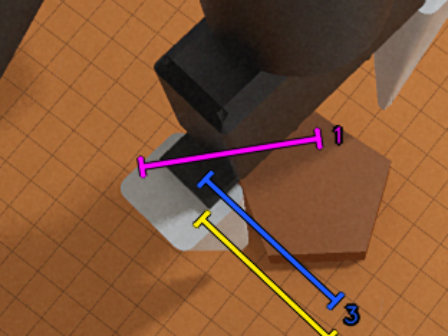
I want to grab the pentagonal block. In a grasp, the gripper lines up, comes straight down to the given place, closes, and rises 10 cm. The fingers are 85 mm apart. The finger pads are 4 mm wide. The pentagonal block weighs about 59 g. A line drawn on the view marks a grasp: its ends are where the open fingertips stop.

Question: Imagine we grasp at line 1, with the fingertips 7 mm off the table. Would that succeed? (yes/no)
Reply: no
